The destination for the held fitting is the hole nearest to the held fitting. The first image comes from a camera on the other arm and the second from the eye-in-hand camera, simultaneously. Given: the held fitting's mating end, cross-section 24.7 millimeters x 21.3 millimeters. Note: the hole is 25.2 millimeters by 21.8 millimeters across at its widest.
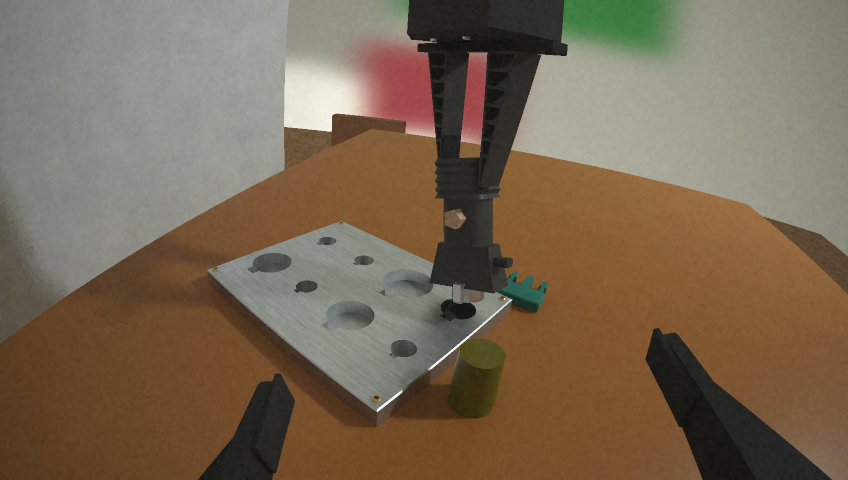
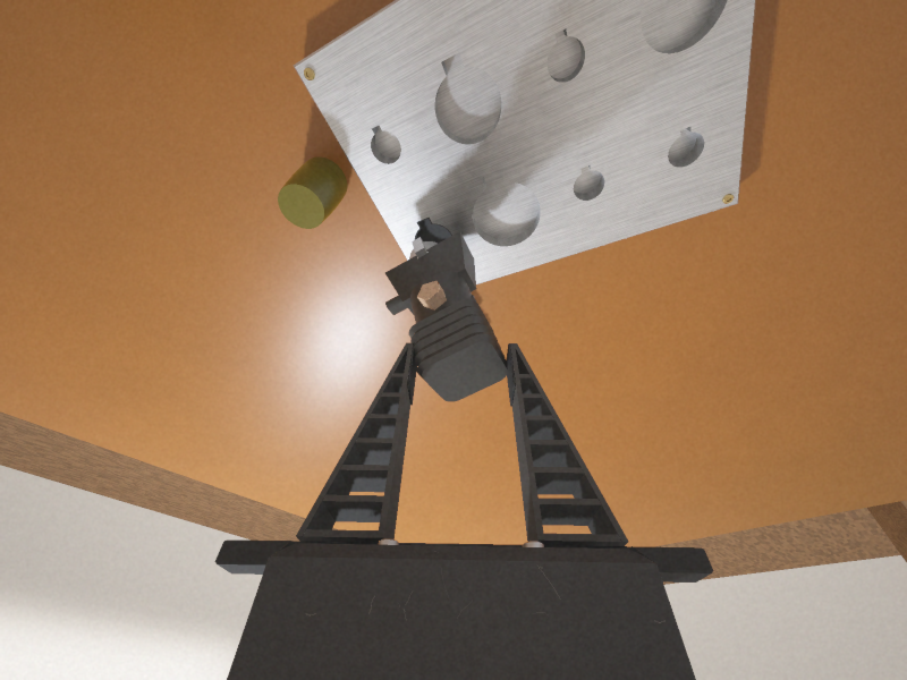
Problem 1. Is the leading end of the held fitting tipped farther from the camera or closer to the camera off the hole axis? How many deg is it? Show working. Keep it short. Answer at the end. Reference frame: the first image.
If it were straight, the held fitting would be seen about 57° from end-on
It's seen about 73° from end-on
Its rear end leans 73 - 57 = 16° farther from the camera, so its leading end points closer to the camera
So: closer, 16°

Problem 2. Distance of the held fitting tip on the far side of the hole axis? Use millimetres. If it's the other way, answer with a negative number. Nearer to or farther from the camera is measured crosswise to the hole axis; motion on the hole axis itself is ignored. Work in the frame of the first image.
0.0

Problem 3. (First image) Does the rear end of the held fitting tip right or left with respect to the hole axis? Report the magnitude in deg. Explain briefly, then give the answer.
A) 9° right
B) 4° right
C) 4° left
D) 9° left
Leading end at [468, 298]
50 mm back along its center line: [468, 221]
If it were straight, that would be at [480, 228]
The difference has a component of 12.8 px left
At about 1.64 px/mm, that's 12.8 / 1.64 = 7.8 mm
Its rear end leans asin(7.8 / 50) = 9° that way, so its leading end points right
So: D

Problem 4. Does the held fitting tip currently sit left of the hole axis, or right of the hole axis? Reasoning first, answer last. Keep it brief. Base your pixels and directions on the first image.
Leading end at [468, 298], hole at [458, 308]
Gap along the axis ≈ 9.5 mm
Pushed straight in, it lands at [466, 309]
Its miss has a component of 7.8 px right
Scale that way ≈ 1.51 px/mm
Offset = 7.8 / 1.51 = 5.2 mm
So: right
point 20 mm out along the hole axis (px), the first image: [462, 283]
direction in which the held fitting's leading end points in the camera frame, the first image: [0.02, 0.99, 0.15]
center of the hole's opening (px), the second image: [434, 242]
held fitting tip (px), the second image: [427, 256]
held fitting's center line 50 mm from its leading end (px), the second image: [446, 313]
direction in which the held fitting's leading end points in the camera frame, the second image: [-0.23, -0.71, 0.67]
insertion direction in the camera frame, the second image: [0.08, -0.69, 0.72]
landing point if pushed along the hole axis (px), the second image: [429, 248]

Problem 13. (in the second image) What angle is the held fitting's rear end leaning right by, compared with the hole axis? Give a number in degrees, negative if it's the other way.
18

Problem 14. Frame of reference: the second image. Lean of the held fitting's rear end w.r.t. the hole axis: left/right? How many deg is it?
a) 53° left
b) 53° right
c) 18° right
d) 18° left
c
